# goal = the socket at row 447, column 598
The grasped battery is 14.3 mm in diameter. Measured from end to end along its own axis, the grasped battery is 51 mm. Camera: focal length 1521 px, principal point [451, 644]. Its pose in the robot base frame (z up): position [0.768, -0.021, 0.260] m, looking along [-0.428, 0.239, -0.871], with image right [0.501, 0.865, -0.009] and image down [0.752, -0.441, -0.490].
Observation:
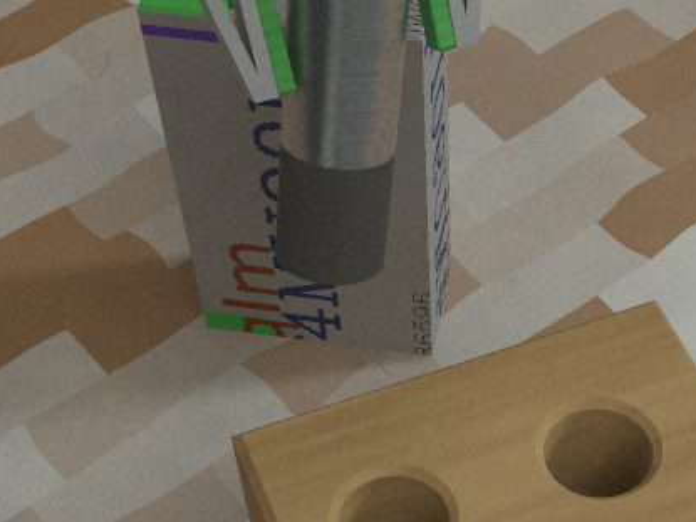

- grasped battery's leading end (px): [329, 259]
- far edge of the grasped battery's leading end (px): [331, 233]
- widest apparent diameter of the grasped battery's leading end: 109 px
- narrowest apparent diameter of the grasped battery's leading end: 54 px
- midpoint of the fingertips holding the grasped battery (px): [363, 70]
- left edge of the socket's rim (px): [543, 447]
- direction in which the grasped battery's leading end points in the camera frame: [-0.12, 0.73, 0.67]
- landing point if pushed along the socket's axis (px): [339, 344]
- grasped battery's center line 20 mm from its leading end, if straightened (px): [316, 140]
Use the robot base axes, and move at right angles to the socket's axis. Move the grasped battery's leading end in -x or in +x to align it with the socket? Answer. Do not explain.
+x
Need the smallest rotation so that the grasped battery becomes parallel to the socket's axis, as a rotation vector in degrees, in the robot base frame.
[15, 12, 0]
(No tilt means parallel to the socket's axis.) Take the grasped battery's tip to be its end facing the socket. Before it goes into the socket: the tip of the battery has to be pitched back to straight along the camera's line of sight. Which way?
Away from the lens
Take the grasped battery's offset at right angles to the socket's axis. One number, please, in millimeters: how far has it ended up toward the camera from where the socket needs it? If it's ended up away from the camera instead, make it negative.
-18 mm
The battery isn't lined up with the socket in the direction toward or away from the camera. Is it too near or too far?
Too far
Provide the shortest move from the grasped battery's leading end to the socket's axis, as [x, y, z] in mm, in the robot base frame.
[33.6, 21.8, 0.0]
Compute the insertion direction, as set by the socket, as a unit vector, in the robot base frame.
[0.00, 0.00, -1.00]
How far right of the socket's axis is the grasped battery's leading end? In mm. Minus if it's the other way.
-36
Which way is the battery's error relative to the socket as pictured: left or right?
Left
